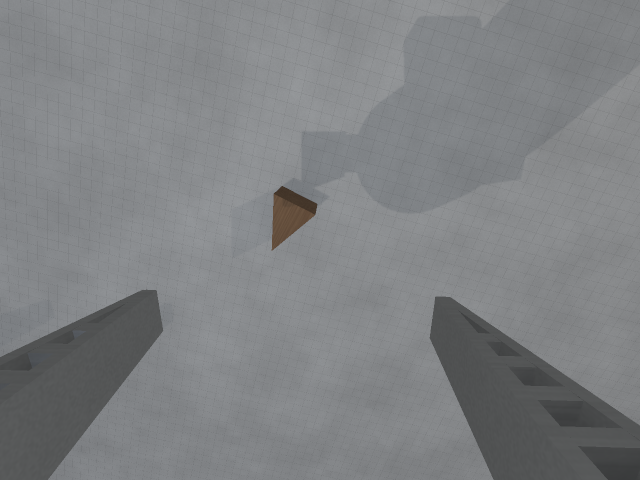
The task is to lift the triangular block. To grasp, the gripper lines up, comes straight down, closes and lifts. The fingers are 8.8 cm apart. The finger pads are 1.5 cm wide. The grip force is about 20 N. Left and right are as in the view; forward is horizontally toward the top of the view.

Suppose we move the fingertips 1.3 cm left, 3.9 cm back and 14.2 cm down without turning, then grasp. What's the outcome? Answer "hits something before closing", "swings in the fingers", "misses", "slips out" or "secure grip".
misses
